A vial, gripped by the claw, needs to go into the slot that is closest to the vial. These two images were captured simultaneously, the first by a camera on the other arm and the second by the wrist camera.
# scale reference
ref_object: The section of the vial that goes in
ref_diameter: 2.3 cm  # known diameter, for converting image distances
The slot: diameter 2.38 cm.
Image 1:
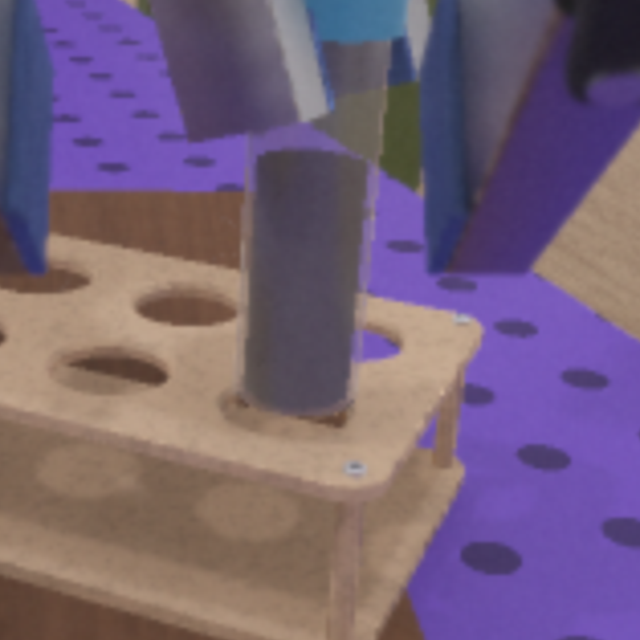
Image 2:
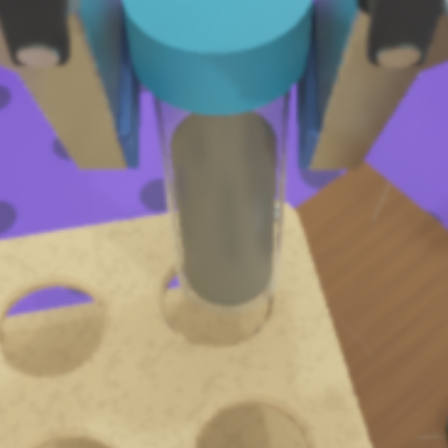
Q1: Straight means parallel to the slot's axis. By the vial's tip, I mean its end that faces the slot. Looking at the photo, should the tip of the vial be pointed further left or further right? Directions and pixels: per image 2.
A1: It should be pointed further left.

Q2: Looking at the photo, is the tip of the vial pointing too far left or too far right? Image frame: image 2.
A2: It's pointing too far right.

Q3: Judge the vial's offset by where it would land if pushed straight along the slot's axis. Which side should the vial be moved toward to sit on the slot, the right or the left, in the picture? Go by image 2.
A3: left

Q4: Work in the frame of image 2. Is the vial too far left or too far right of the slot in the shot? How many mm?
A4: Right, 2.9 mm

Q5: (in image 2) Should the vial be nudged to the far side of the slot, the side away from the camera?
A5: No

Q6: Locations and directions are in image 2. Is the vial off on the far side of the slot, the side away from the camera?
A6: Yes
